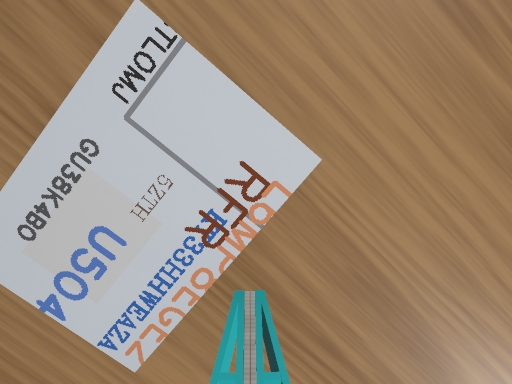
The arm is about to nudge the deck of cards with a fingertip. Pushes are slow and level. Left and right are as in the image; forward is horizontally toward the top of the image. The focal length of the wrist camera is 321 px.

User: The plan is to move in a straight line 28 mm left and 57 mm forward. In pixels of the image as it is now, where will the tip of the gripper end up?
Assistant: (165, 149)

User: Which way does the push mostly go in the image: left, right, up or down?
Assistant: up

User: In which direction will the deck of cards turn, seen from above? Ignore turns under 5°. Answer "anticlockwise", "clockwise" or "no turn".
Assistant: anticlockwise

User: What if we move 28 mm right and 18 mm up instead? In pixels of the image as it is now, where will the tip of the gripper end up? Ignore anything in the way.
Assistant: (336, 333)

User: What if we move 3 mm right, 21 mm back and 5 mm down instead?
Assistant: (256, 344)

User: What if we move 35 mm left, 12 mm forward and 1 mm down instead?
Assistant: (153, 273)

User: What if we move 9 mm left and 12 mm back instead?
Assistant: (226, 332)

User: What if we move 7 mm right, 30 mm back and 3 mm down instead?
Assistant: (266, 365)
